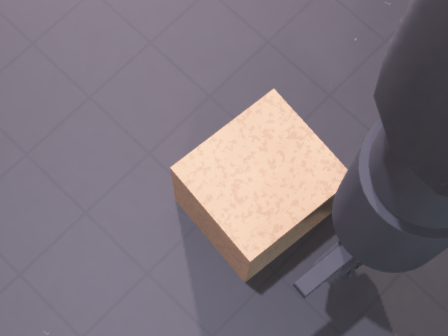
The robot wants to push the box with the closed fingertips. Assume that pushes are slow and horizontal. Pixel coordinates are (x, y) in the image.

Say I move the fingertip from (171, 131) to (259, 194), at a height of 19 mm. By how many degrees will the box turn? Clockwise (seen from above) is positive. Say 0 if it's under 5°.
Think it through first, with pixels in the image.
In the image, it goes mostly right.
The center of mass is at (258, 189). Projected to the push's height, it's at (257, 194).
The push's line passes through the center of mass.
Pushing right, through the center of mass, slides it with almost no turn.
Answer: 0
